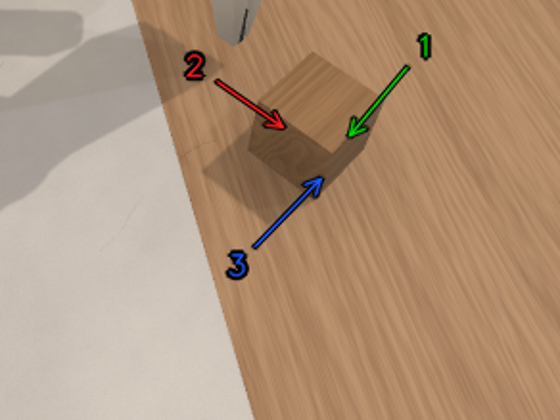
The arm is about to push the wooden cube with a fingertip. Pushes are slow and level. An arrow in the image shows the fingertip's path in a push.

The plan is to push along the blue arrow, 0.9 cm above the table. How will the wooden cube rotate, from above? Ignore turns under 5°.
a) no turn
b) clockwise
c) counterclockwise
c
